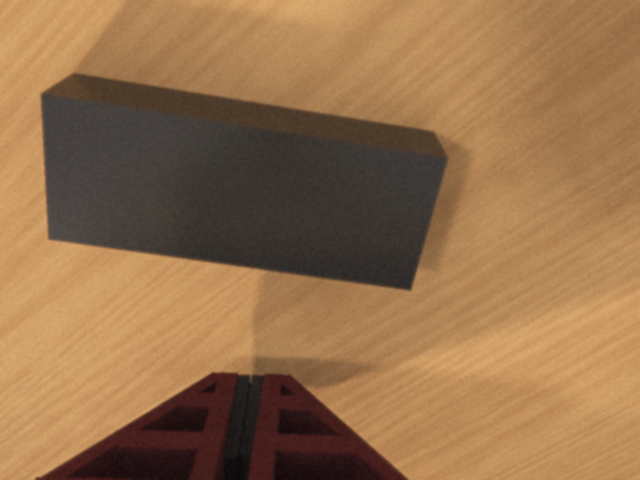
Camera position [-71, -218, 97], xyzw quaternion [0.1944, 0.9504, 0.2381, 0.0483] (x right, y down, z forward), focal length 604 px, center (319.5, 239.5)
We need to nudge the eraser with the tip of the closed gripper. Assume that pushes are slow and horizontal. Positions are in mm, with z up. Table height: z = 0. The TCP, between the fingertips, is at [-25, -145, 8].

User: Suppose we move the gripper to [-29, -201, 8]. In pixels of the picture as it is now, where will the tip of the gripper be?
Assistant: [114, 153]

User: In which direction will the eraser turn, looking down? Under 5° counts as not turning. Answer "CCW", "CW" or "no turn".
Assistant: CW

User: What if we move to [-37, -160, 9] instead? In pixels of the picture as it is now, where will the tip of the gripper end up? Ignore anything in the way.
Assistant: [273, 334]
